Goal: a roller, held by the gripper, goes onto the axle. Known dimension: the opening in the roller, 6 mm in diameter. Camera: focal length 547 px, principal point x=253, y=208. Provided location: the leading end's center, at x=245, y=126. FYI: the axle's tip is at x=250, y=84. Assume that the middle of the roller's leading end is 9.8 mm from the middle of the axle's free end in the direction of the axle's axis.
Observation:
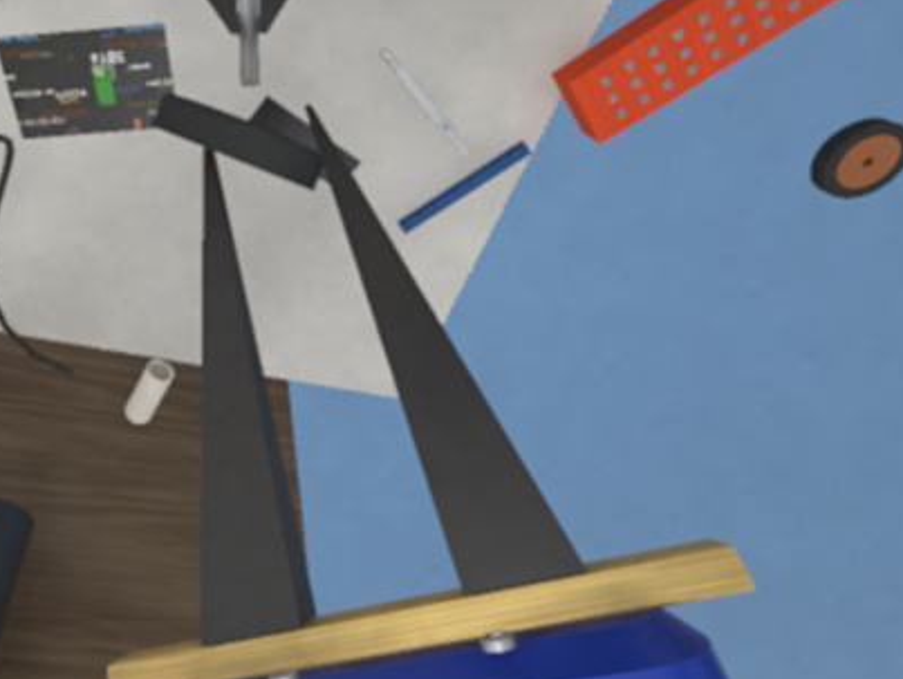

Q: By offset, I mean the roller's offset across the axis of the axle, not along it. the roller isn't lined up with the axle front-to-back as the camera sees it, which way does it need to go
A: forward, toward the camera
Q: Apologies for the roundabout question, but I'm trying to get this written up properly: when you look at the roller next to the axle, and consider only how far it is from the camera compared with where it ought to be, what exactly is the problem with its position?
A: It's too far from the camera
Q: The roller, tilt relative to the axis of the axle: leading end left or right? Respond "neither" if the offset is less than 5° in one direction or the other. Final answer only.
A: Right
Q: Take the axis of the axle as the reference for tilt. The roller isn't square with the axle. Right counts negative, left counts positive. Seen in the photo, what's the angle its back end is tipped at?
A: 23°
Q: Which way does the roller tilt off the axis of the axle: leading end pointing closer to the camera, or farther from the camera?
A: Closer
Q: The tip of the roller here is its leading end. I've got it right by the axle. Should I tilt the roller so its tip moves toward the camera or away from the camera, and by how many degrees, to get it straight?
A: Tip away from the camera, 6°
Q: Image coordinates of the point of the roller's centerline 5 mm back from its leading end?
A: x=238, y=144
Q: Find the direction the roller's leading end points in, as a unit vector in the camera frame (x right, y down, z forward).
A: [0.37, -0.93, -0.07]
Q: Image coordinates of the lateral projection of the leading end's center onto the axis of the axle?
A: x=251, y=121
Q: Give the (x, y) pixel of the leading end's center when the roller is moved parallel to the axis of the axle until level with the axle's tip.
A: x=244, y=90
